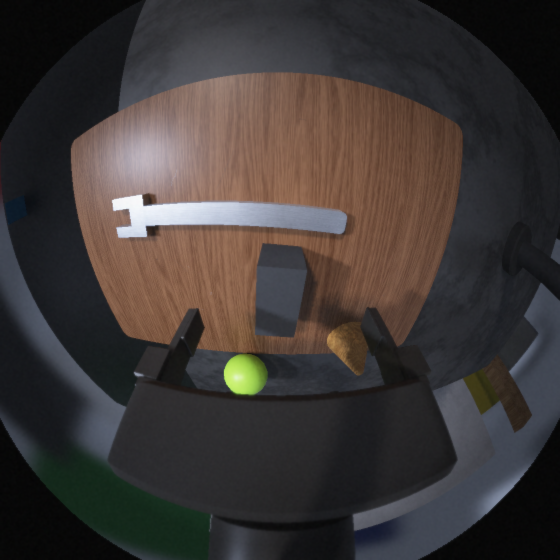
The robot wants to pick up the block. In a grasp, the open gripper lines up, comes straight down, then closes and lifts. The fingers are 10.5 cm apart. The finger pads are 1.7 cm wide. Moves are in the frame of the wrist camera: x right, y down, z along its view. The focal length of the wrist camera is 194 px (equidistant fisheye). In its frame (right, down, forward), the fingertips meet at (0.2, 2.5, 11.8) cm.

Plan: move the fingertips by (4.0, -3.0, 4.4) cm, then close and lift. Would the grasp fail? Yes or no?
Yes
